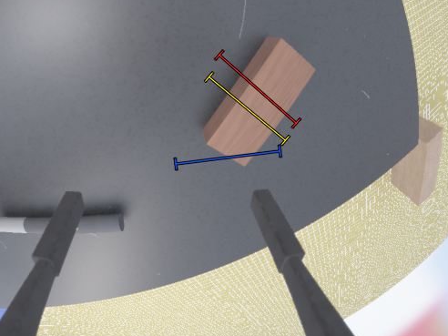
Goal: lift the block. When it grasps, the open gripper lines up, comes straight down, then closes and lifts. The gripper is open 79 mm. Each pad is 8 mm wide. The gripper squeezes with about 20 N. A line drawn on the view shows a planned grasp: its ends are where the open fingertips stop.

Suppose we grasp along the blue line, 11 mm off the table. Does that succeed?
No
